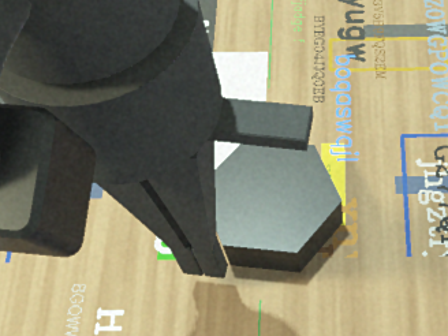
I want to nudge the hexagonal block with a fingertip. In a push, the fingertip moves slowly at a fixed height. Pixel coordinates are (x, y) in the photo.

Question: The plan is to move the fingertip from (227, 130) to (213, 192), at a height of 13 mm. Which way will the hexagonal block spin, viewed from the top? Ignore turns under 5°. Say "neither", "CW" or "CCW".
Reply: CCW
